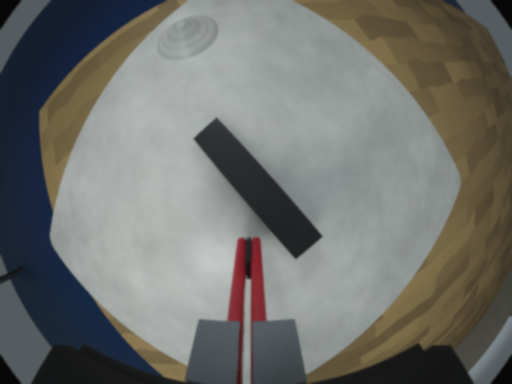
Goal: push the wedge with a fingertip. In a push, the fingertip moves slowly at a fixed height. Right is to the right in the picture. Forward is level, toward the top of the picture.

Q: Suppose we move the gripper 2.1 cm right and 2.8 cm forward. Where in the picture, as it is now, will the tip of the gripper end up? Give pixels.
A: (279, 206)

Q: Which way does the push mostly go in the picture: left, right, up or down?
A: up

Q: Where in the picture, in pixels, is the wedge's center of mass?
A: (267, 199)

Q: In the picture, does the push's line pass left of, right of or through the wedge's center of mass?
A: Right of it

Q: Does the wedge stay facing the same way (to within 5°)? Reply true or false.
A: false
